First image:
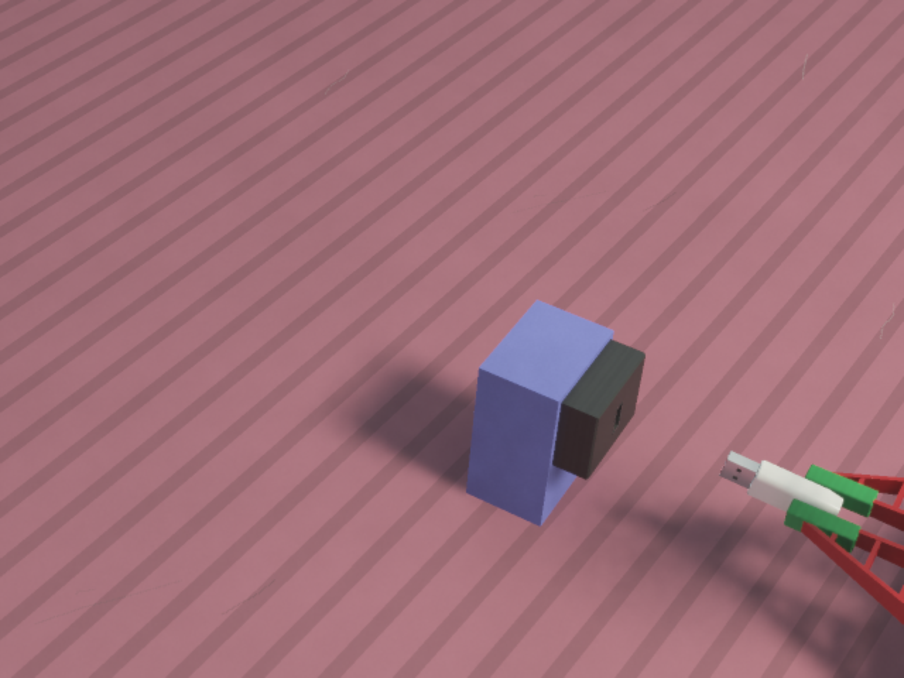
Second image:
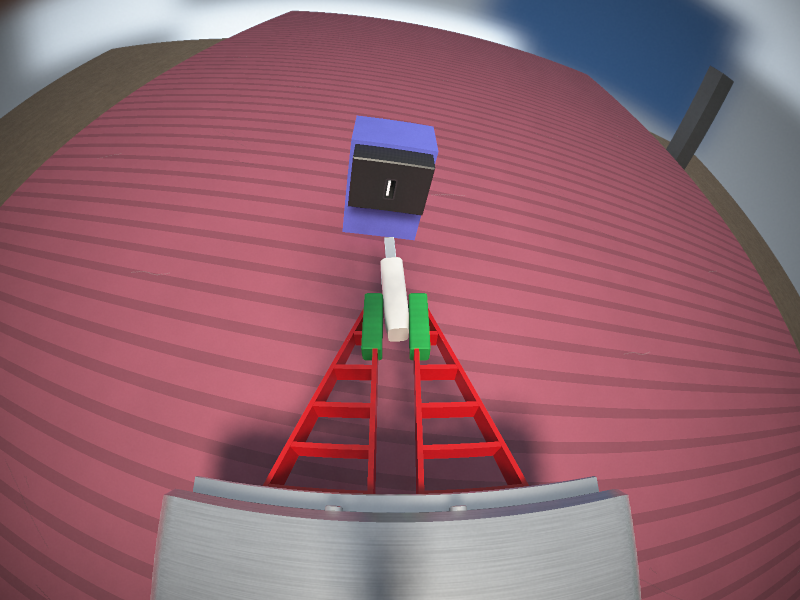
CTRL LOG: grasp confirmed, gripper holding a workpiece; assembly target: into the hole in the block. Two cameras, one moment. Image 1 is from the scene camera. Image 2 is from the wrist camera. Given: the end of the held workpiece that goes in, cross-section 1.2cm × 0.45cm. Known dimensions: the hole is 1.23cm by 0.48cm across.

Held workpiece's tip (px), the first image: (724, 463)
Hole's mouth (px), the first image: (617, 417)
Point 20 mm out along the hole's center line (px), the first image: (664, 437)
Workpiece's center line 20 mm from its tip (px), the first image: (774, 485)
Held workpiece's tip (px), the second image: (389, 244)
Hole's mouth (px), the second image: (390, 189)
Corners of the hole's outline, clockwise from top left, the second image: (387, 179), (396, 180), (392, 198), (384, 197)
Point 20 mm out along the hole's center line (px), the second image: (389, 211)
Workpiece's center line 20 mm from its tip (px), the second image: (392, 282)
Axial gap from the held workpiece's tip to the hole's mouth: 45 mm
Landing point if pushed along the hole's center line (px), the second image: (390, 189)
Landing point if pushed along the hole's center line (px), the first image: (617, 417)
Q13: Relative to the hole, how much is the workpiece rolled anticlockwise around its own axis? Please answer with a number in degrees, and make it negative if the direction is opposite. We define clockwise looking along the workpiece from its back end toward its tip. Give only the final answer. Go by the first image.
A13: +9
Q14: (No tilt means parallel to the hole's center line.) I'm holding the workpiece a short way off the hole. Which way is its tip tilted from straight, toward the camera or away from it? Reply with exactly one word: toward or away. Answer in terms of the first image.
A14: toward
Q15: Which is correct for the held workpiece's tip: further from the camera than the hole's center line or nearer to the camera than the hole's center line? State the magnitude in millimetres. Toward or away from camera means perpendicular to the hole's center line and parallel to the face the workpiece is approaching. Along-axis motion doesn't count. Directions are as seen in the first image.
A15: 0 mm
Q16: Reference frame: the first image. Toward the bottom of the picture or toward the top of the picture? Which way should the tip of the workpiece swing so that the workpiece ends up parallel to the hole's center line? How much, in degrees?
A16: Down, 2°
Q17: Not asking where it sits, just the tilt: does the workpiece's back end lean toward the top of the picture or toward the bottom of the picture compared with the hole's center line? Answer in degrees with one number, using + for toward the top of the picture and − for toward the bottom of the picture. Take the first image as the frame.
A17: -2
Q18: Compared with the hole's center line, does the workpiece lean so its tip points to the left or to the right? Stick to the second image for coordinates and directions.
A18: Left
